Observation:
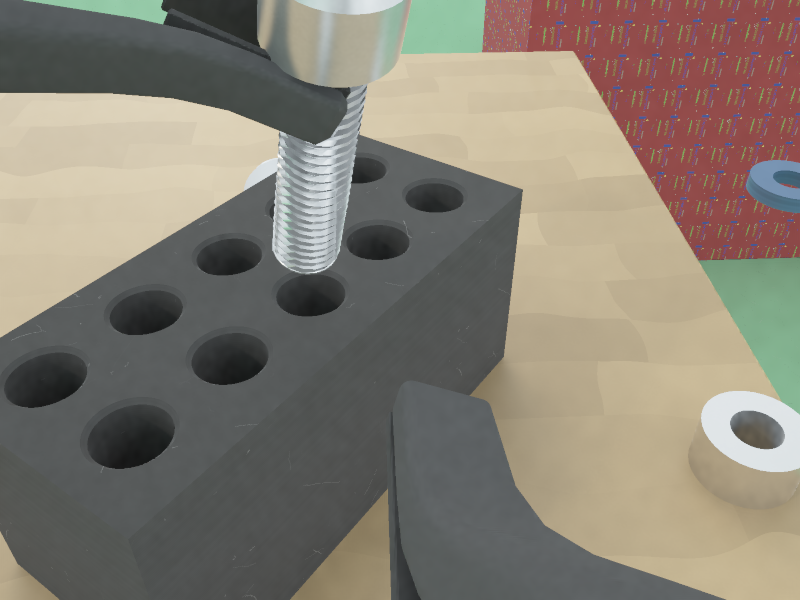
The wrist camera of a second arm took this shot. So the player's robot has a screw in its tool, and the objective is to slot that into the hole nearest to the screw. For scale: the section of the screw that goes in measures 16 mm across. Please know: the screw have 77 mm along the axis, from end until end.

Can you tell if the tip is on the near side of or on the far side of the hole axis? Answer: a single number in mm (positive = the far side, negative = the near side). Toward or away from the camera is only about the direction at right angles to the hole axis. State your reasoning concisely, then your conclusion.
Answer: Tip at (305,248), hole at (310,291)
Gap along the axis ≈ 14.6 mm
Pushed straight in, it lands at (310,296)
Its miss has a component of 5.5 px to the near side
Scale that way ≈ 2.47 px/mm
Offset = 5.5 / 2.47 = 2.2 mm
=> -2.2
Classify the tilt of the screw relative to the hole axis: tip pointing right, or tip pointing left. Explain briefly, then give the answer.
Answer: Tip at (305,248)
50 mm back along its center line: (324,87)
If it were straight, that would be at (287,39)
The difference has a component of 31.7 px right
At about 5.29 px/mm, that's 31.7 / 5.29 = 6.0 mm
Its back end leans asin(6.0 / 50) = 7° that way, so its tip points left
=> Left
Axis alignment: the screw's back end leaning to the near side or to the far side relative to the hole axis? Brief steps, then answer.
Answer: If it were straight, the screw would be seen about 55° from end-on
It's seen about 36° from end-on
Its back end leans 55 - 36 = 19° to the near side, so its tip points to the far side
=> Near side
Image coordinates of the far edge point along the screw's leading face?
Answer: (305,224)
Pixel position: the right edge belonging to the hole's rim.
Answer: (345,288)
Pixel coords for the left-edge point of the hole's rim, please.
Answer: (275,294)
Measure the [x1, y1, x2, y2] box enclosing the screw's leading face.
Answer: [274, 224, 336, 273]
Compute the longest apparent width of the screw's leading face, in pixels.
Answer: 62
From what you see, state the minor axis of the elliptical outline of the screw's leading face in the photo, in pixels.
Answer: 49
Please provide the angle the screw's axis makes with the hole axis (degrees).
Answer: 21
